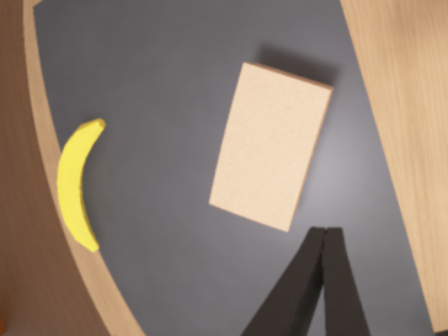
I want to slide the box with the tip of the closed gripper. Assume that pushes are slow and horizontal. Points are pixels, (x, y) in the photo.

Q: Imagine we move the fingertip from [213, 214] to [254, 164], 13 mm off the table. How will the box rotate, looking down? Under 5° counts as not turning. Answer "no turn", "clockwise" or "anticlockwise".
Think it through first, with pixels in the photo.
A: In the photo, it goes mostly up.
The center of mass is at [270, 145].
The push's line passes through the center of mass.
Pushing up, through the center of mass, slides it with almost no turn.
Answer: no turn
